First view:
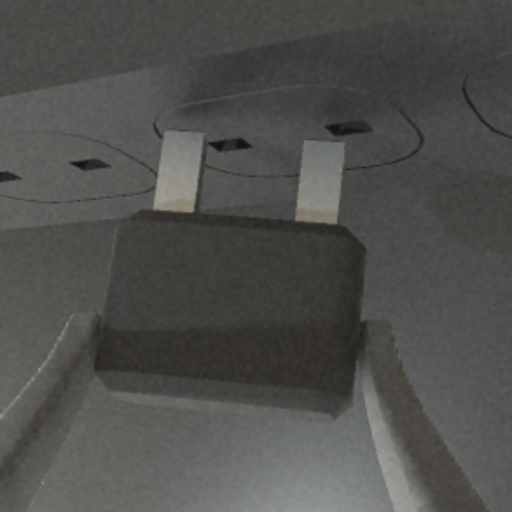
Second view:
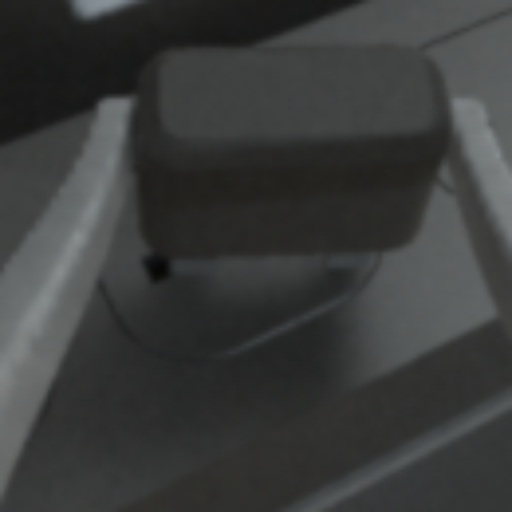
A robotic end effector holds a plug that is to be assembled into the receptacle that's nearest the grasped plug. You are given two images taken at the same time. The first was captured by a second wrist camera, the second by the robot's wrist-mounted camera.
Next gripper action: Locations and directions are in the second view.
Swing the plug's rear end 3 deg left, pivoting on its tip. Turn it 23 deg counterclockwise, as seen from its rear end. Move the plug 5.2 mm left and 5.9 mm to the far side. Then guide it straight in.

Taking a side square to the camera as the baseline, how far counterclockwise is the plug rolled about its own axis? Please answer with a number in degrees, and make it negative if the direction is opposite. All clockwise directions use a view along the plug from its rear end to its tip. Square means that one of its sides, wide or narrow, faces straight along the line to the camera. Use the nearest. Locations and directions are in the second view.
13

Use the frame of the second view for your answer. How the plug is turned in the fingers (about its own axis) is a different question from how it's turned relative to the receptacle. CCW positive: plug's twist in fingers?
+5°

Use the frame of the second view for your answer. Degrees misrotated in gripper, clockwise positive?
-5°
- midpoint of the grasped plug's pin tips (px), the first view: (255, 138)
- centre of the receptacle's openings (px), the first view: (287, 137)
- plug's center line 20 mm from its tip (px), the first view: (240, 260)
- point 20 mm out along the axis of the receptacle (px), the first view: (279, 255)
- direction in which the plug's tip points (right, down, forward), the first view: [0.11, -0.97, 0.22]
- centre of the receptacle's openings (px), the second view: (235, 231)
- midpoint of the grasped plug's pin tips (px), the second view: (269, 259)
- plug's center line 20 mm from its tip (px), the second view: (281, 188)
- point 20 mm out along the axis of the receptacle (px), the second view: (237, 156)
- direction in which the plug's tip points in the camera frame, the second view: [-0.09, 0.65, 0.75]
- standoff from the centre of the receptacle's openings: 3.1 mm
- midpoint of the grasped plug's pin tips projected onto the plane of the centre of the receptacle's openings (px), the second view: (269, 269)
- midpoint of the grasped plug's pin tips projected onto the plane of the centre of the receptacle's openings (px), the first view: (256, 120)
